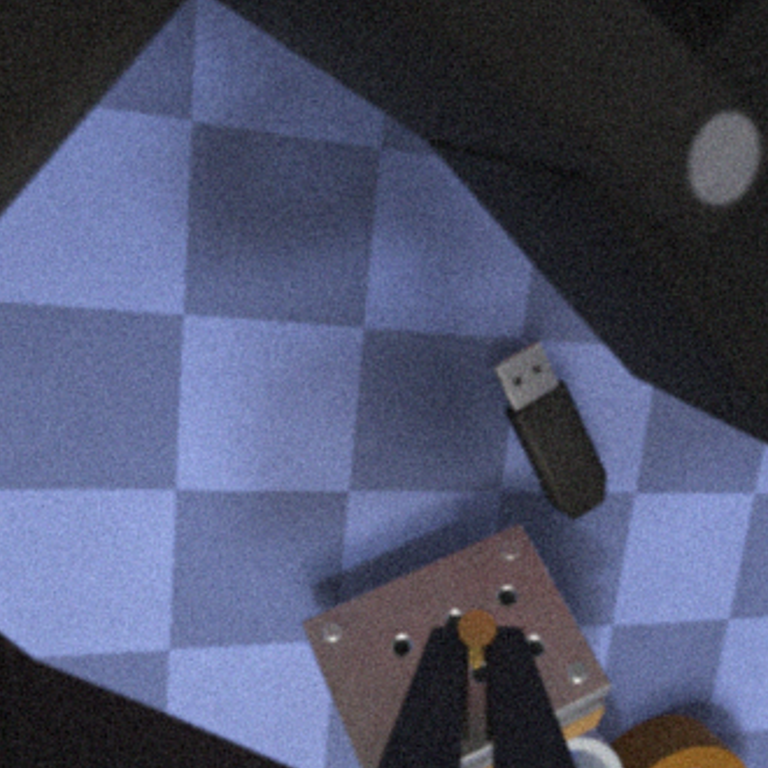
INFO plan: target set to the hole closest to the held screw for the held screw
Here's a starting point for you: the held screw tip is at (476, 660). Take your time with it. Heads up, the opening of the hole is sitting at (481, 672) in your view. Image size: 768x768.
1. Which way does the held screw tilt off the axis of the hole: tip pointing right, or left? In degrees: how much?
0.3° left
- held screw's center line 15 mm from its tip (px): (477, 637)
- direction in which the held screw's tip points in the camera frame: [-0.01, 0.50, 0.86]
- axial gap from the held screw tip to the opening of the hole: 0.0076 m
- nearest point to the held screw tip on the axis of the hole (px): (481, 662)
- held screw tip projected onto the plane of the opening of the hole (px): (476, 671)
